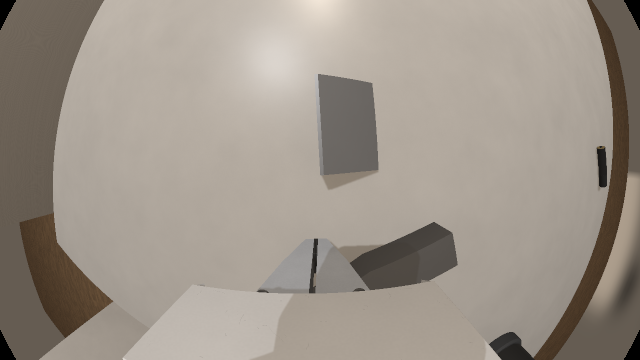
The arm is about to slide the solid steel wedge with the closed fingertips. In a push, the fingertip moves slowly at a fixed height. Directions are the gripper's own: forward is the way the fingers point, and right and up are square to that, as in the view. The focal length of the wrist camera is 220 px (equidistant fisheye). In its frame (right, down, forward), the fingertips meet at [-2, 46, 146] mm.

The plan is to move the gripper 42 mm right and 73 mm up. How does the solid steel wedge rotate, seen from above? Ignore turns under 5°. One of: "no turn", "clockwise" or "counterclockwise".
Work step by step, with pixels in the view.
The push goes from [316, 247] to [376, 137].
In the view, it goes mostly up.
The center of mass is at [340, 125].
The push's line passes right of the center of mass.
Pushing up, right of the center of mass, turns it counterclockwise.
Answer: counterclockwise
